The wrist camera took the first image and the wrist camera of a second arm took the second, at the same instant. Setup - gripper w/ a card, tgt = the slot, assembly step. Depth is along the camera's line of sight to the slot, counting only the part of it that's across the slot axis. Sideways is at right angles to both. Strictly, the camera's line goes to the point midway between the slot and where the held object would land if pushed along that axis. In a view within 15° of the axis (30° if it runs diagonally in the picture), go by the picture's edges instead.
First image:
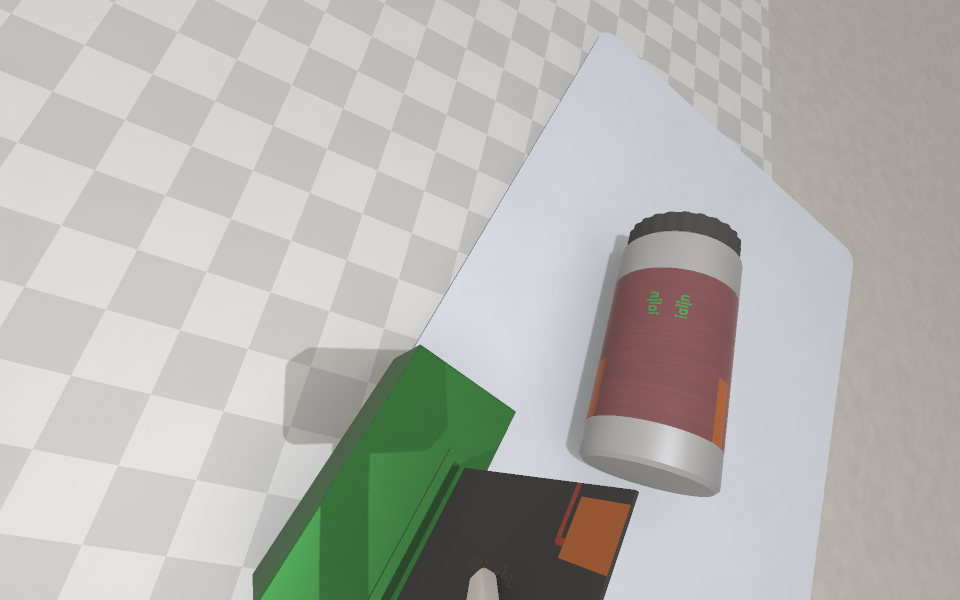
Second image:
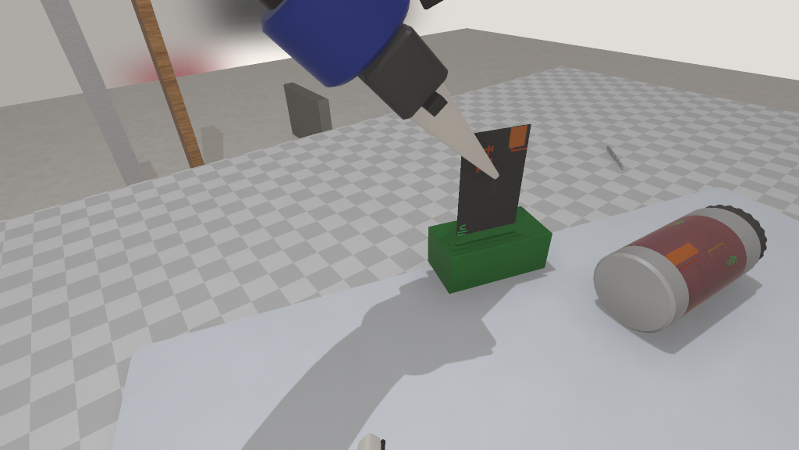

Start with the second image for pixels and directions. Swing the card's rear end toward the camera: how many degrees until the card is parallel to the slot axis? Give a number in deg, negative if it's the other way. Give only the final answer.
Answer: 0
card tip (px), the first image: (425, 545)
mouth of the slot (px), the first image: (417, 540)
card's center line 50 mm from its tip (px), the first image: (493, 586)
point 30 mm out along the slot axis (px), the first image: (449, 559)
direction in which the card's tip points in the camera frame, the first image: [-0.42, 0.26, 0.87]
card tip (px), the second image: (486, 229)
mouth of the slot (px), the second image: (485, 238)
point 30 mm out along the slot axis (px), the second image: (488, 207)
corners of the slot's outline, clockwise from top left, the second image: (454, 244), (513, 230), (515, 232), (455, 246)
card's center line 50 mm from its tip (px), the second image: (492, 175)
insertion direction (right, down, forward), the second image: [0.03, 0.83, 0.56]
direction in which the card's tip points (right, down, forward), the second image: [0.03, 0.82, 0.56]
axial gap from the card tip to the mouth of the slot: 8.9 mm
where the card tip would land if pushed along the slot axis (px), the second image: (485, 238)
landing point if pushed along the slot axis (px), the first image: (417, 540)
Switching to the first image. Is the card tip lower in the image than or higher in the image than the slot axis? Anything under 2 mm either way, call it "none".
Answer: none
